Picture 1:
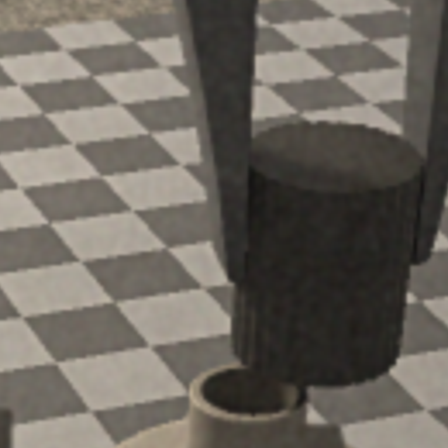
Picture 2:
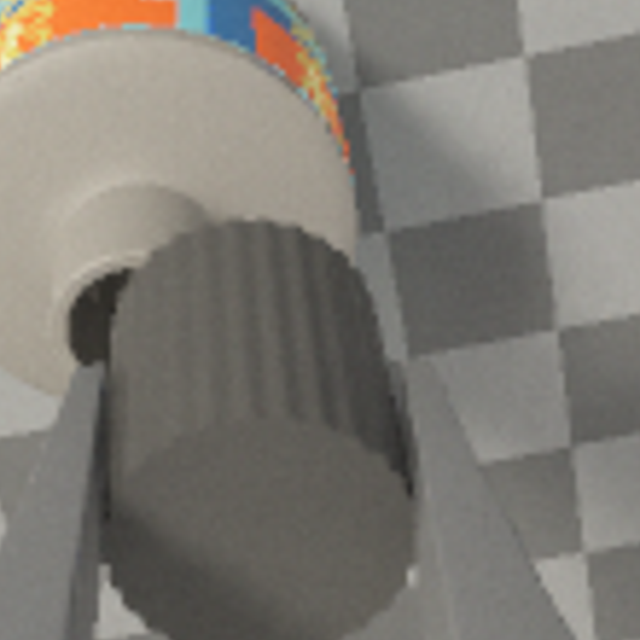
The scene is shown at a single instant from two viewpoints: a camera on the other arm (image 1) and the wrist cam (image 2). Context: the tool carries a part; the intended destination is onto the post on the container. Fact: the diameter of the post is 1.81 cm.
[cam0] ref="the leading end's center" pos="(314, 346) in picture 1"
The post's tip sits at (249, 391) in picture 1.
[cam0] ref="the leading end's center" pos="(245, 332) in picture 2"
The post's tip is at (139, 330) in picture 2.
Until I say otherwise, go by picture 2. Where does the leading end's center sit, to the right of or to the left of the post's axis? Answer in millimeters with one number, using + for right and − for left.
10.4
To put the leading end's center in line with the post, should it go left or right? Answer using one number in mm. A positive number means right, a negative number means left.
-10.4
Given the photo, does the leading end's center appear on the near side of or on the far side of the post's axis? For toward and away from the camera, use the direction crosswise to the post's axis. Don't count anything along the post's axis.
near side
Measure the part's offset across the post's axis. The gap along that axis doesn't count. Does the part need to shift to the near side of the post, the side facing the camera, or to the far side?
far
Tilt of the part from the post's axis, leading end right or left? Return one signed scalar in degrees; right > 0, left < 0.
0
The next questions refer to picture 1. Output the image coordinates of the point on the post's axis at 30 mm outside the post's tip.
(262, 208)
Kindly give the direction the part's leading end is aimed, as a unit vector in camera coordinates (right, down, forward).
[0.00, 0.82, 0.58]
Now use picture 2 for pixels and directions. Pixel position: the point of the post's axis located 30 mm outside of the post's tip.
(133, 526)
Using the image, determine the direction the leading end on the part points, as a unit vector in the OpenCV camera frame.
[-0.04, -0.53, 0.85]
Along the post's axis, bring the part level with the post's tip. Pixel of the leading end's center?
(242, 303)
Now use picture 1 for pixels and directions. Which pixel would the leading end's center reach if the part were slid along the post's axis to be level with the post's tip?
(311, 377)
